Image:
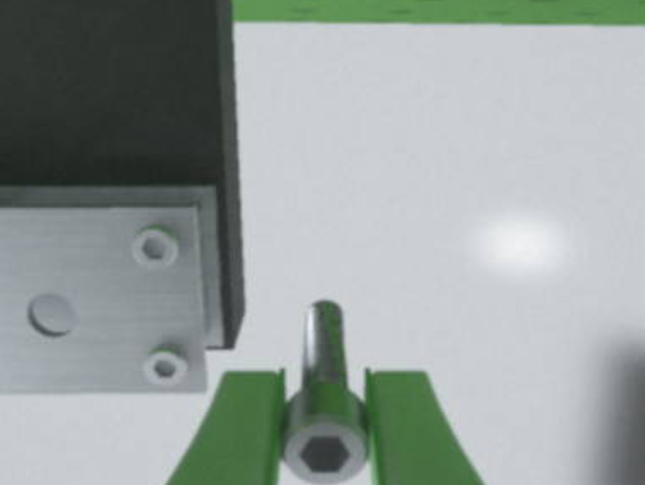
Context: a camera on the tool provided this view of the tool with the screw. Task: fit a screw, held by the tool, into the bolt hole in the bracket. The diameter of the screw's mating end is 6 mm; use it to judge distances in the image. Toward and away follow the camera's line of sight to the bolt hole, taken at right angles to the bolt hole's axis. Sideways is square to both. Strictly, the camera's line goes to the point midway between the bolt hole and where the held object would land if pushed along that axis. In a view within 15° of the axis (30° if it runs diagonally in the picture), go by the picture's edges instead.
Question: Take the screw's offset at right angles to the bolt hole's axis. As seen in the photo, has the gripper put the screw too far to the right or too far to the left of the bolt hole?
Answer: It has put it too far to the right.
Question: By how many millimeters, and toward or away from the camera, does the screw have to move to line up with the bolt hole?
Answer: 20.8 mm away from the camera.
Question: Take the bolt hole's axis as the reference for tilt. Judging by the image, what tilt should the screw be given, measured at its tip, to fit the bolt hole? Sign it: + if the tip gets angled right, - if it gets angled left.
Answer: 2°
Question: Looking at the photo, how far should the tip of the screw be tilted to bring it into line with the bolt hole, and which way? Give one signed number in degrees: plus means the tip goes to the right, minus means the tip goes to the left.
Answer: 2°
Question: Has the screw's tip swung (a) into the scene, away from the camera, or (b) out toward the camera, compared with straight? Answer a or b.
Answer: b
